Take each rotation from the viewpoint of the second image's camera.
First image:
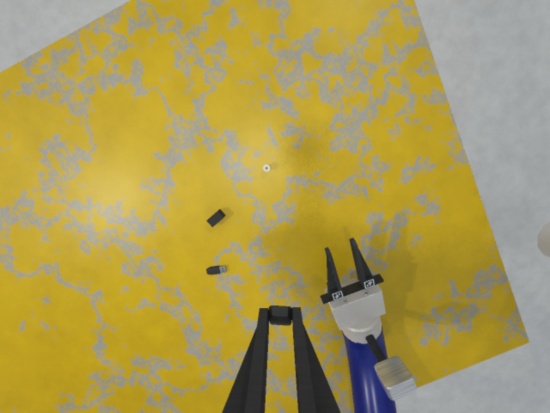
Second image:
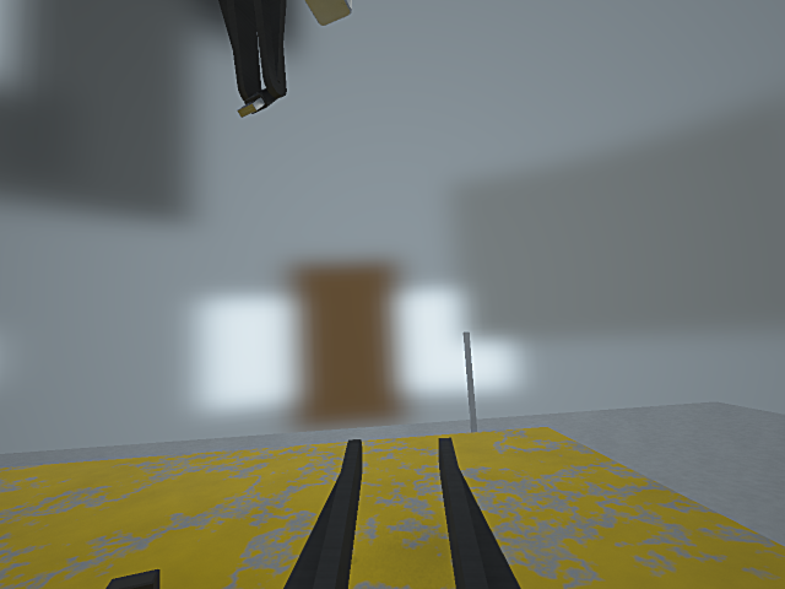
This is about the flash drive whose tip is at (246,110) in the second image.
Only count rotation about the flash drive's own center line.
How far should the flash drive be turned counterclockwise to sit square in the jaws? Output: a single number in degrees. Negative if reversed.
-4
